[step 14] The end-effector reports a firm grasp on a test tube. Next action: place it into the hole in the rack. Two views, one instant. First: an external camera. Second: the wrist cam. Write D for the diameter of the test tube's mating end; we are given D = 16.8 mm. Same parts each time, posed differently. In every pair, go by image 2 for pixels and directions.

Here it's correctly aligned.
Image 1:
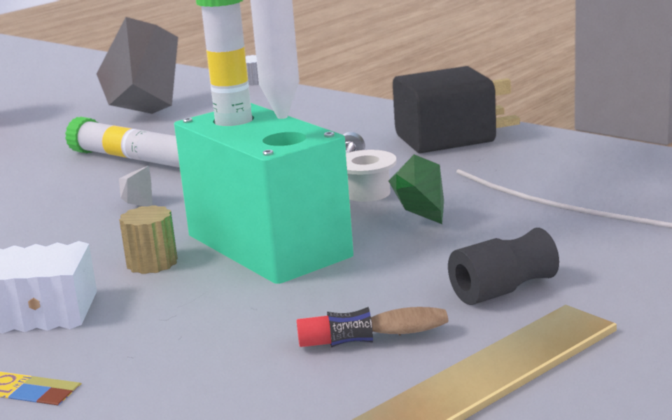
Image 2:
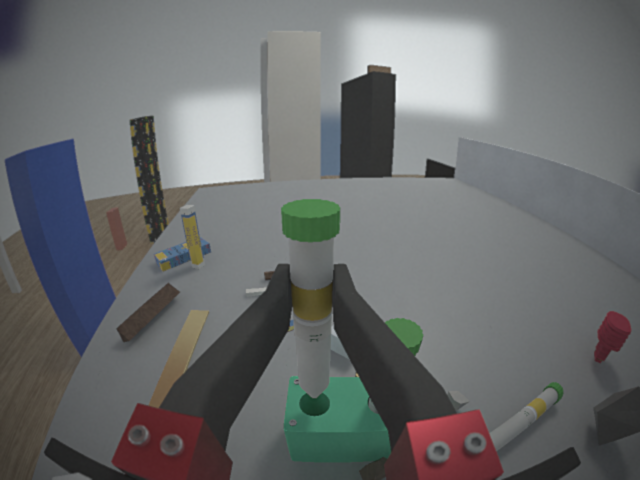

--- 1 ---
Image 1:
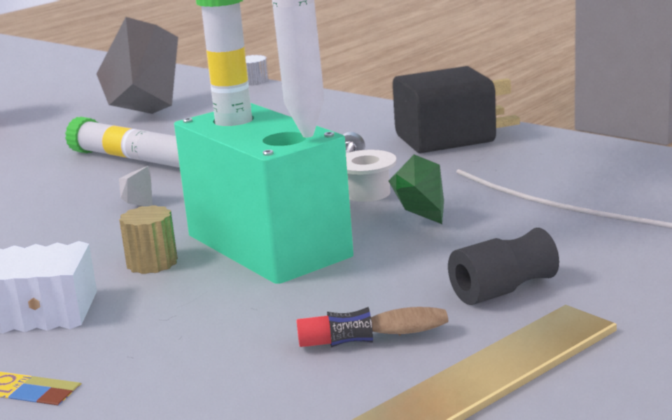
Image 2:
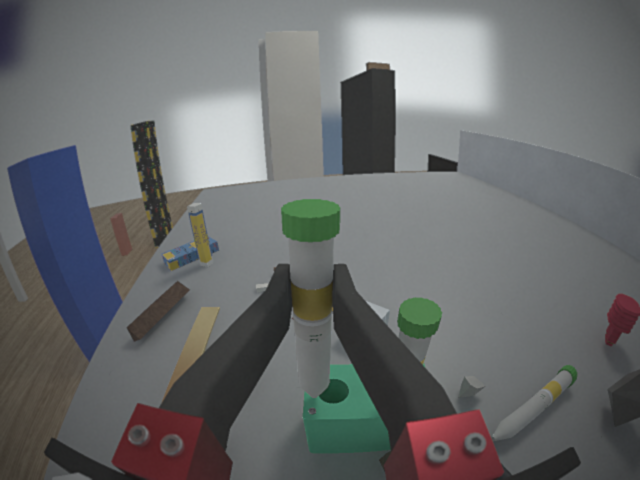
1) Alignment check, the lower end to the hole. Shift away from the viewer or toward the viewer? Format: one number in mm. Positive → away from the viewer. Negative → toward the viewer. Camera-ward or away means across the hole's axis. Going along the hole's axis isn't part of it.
4.2
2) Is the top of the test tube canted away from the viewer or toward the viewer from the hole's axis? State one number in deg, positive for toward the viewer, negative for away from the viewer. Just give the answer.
0
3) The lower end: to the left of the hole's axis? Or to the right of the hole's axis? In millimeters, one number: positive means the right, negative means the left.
-11.2
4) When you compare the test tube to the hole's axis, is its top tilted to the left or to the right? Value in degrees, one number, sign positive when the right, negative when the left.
2
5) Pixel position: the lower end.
(314, 395)
